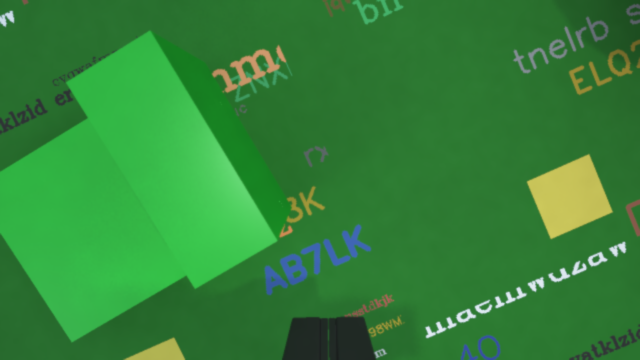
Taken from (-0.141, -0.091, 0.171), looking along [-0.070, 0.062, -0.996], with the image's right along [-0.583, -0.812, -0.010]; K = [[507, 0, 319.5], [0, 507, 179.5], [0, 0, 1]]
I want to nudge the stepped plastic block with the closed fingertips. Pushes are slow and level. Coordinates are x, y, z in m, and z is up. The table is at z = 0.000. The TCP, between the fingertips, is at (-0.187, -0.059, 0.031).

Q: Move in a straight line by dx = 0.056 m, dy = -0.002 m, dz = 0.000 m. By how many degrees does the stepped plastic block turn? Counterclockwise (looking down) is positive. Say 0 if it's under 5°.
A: 23

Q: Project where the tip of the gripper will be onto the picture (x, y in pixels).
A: (216, 170)

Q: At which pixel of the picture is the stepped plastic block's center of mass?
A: (157, 185)

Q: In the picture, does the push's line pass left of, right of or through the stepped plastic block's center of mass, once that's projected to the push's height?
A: Right of it
